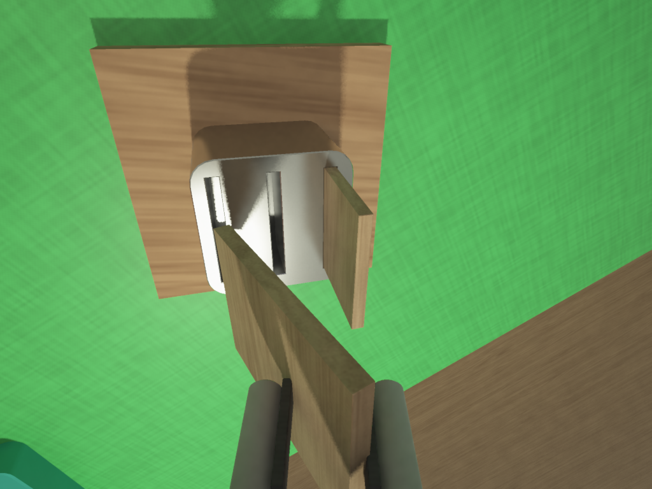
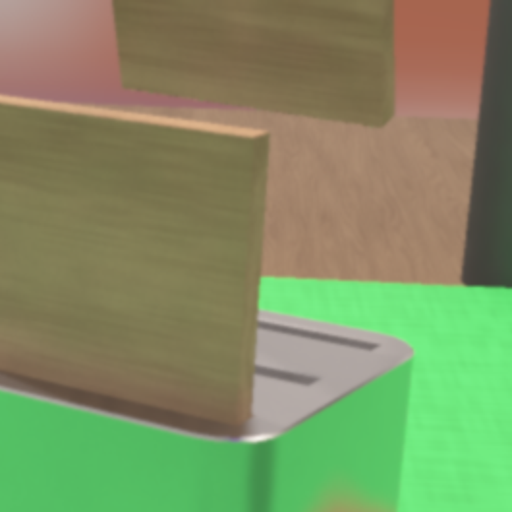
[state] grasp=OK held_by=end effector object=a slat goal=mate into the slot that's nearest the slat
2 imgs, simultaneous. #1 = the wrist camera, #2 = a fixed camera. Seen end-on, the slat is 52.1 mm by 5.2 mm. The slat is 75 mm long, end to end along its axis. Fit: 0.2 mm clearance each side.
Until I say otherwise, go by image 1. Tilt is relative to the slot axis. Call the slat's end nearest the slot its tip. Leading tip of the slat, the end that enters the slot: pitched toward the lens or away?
Away

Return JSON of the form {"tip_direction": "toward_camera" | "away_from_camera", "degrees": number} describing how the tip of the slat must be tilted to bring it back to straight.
{"tip_direction": "toward_camera", "degrees": 3}

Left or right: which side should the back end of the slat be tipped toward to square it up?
Left

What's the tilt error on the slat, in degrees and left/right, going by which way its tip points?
18° left

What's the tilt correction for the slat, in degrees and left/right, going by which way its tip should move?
18° right

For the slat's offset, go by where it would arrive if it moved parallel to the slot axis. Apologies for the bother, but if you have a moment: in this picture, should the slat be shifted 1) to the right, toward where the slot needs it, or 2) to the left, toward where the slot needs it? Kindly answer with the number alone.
2
